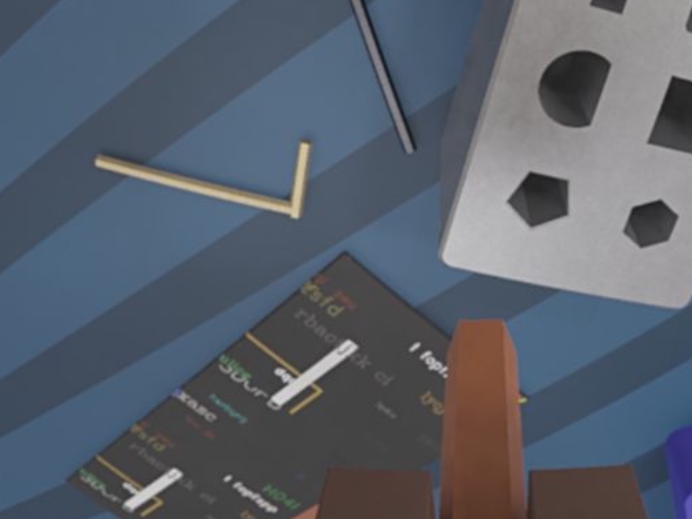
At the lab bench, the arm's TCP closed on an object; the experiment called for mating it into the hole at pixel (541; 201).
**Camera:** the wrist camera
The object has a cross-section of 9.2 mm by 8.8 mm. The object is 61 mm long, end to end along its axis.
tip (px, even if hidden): (481,340)
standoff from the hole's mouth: 31 mm
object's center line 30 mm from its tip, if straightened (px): (493,510)
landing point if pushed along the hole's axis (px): (474,228)
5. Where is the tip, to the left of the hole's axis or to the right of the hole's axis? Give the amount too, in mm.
left, 12 mm
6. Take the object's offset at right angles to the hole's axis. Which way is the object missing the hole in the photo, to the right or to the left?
It's missing it to the left.
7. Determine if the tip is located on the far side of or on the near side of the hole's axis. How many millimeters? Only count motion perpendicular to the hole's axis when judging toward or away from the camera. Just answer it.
far side, 4 mm
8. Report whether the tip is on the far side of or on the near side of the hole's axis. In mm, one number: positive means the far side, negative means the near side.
+4
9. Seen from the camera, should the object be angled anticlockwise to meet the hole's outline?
No
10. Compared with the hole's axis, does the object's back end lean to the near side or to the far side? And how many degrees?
near side, 0.9°
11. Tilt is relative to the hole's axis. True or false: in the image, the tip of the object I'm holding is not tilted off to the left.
True
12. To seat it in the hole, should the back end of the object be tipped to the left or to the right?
right
